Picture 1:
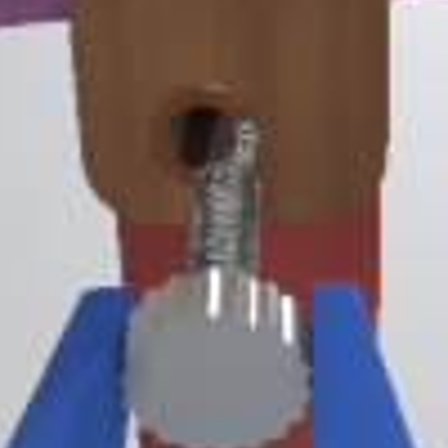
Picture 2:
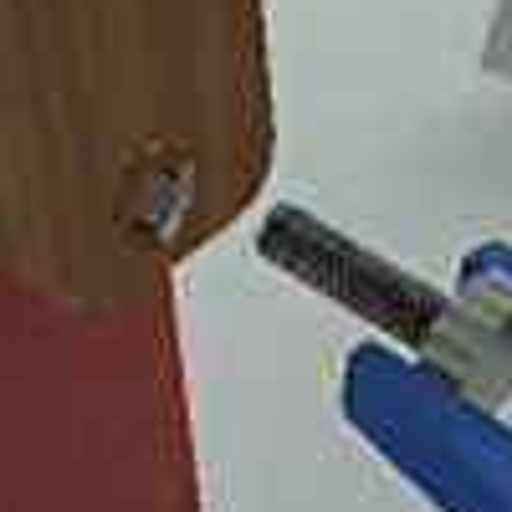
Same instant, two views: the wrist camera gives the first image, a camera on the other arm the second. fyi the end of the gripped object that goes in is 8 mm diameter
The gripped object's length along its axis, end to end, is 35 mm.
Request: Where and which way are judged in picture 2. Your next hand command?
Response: Tilt the gripped object's back end 7 deg up in the image and 9 deg toward the camera, pivoting on its tip. Move the gripped object 2.6 mm down in the image and 2.9 mm toward the camera. Then push it straight in.
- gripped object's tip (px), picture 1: (225, 186)
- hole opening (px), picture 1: (202, 138)
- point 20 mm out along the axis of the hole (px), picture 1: (189, 201)
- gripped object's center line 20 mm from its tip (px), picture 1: (220, 293)
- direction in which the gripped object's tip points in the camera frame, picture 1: [-0.01, -0.70, 0.72]
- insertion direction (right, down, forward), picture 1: [0.01, -0.54, 0.84]
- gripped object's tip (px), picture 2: (272, 227)
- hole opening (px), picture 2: (157, 200)
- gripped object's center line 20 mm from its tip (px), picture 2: (402, 306)
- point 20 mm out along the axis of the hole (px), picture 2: (279, 254)
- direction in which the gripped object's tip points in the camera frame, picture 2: [-0.75, -0.48, 0.45]
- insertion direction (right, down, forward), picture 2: [-0.73, -0.34, 0.59]
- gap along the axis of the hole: 15.5 mm
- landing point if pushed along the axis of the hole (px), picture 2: (178, 187)
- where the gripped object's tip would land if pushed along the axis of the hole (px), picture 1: (232, 139)
